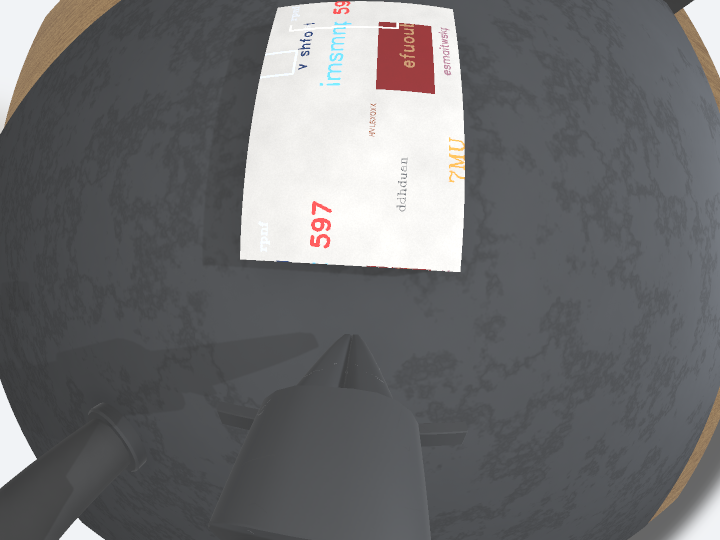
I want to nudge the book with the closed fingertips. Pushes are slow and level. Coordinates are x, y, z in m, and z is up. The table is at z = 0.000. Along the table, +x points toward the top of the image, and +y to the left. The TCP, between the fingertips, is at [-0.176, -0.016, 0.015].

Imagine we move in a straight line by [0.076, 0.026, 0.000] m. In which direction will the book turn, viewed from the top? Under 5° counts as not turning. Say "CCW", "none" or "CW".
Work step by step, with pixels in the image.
The push goes from [351, 340] to [306, 210].
In the image, it goes mostly up.
The center of mass is at [357, 111].
The push's line passes left of the center of mass.
Pushing up, left of the center of mass, turns it clockwise.
Answer: CW
